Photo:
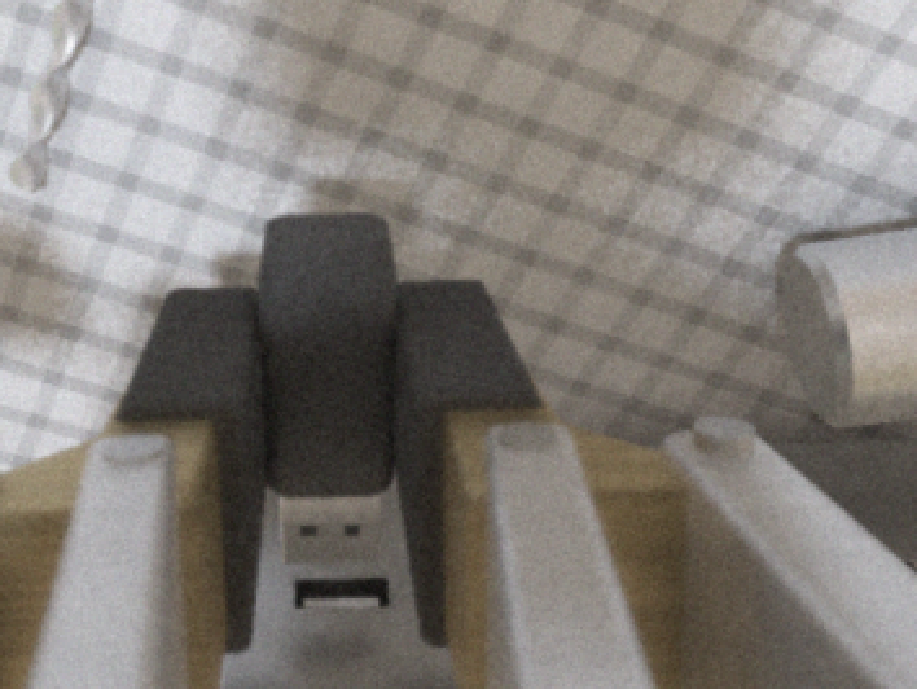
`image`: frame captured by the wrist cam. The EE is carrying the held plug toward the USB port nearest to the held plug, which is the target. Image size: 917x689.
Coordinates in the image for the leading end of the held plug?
(330, 551)

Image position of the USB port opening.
(341, 593)

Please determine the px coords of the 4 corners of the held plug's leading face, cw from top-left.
(283, 538), (377, 536), (379, 563), (282, 565)

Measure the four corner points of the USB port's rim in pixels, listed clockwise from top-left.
(294, 579), (387, 577), (389, 607), (293, 609)

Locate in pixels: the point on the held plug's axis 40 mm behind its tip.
(327, 283)

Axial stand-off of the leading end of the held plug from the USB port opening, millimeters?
10 mm

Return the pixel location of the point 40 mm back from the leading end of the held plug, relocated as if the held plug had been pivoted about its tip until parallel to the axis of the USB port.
(325, 291)

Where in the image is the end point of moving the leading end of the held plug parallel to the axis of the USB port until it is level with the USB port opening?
(331, 602)

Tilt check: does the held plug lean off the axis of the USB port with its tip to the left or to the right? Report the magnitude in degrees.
0°

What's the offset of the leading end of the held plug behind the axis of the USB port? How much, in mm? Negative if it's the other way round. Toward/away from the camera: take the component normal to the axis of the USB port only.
-1

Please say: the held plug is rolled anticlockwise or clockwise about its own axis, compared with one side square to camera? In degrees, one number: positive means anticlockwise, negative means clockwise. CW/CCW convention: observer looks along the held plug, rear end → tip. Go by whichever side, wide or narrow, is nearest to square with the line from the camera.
1

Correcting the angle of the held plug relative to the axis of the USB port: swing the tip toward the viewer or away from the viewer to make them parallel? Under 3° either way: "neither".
neither

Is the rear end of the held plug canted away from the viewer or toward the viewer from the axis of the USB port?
Away

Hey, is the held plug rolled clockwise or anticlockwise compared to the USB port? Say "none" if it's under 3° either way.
none
